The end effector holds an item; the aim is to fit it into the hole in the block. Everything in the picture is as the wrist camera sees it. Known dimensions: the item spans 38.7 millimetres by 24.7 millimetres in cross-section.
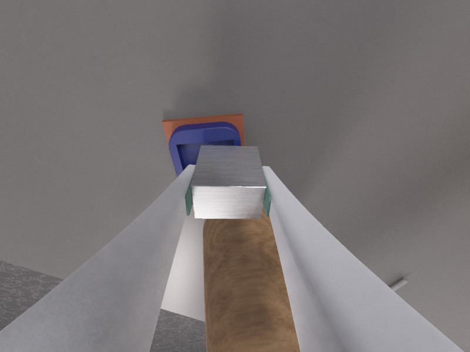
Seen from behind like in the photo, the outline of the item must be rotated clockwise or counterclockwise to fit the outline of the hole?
counterclockwise

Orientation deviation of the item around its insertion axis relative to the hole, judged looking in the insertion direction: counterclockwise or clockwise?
clockwise

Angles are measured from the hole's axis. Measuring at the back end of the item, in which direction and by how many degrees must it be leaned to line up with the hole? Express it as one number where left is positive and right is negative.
-3°
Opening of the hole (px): (207, 158)
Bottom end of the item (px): (229, 160)
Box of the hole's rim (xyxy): [176, 139, 235, 174]
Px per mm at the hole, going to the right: 1.4
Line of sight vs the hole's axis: 31°
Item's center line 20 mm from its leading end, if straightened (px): (230, 177)
